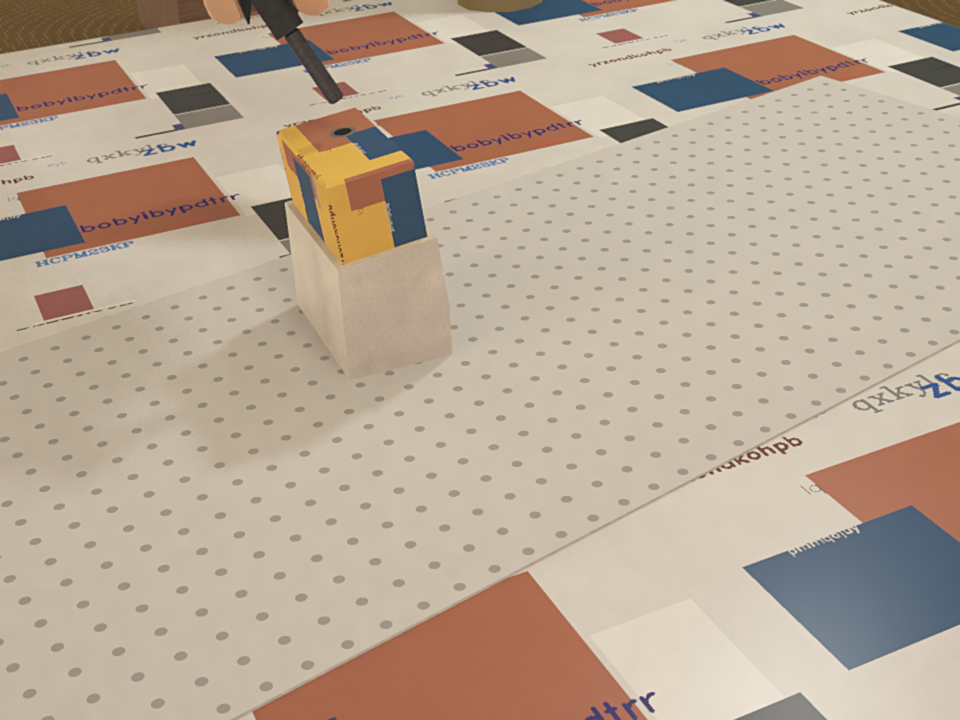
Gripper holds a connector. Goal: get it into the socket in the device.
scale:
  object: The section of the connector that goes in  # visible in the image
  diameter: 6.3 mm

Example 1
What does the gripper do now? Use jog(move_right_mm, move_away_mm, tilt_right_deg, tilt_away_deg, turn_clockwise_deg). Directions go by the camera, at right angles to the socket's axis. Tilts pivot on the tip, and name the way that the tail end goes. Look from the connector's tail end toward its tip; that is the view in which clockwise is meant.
jog(-0.6, 0.4, 23, -14, 0)

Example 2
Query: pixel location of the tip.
(337, 100)

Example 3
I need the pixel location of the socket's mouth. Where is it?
(342, 131)

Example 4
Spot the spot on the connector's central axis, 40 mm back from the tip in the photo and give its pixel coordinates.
(273, 7)

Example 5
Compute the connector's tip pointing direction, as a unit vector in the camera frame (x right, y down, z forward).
[0.54, 0.78, 0.31]

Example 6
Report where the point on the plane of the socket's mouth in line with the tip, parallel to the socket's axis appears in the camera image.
(344, 132)

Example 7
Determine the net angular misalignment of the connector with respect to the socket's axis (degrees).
27 degrees
